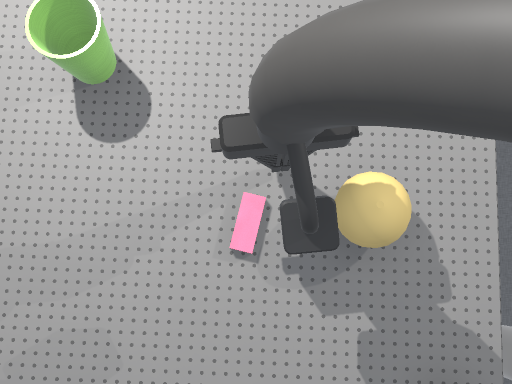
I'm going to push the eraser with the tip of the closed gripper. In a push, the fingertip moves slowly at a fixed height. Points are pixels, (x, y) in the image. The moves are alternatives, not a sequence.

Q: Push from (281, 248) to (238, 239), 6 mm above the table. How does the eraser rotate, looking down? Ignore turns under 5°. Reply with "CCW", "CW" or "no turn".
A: CW

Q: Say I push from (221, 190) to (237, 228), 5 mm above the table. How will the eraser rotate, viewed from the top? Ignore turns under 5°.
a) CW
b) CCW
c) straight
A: b

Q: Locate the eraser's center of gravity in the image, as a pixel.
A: (248, 223)

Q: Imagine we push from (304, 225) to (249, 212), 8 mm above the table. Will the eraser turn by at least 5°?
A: Yes

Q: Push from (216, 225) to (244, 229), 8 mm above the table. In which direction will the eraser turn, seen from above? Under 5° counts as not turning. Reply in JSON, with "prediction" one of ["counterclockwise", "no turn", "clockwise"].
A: {"prediction": "counterclockwise"}

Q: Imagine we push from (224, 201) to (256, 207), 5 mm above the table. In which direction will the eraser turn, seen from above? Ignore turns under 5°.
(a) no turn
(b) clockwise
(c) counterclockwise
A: b

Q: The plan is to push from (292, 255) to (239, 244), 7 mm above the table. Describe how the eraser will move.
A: It slides, and turns clockwise by about 35° (seen from above).

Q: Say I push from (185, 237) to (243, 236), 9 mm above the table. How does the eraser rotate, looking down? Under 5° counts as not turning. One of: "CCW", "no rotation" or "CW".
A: CCW

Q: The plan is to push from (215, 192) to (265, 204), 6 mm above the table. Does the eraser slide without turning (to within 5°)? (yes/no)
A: no

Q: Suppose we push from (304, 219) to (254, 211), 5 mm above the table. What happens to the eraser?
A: It slides, and turns counterclockwise by about 30° (seen from above).

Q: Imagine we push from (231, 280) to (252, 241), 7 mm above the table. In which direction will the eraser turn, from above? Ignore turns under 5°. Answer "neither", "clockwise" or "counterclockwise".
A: counterclockwise
